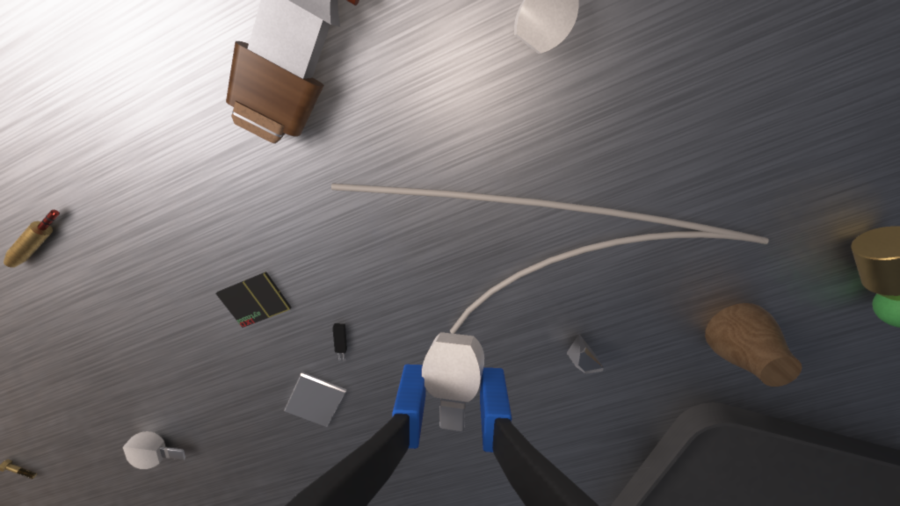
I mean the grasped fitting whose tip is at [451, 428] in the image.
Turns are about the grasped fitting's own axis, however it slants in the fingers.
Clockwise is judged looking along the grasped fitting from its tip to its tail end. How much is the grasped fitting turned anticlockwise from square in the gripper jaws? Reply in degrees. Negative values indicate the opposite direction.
10
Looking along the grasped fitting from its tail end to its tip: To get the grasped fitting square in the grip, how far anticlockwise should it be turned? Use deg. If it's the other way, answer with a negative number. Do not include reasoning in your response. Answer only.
10
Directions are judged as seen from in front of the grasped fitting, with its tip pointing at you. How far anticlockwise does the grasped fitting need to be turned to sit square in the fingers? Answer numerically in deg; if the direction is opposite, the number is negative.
-10
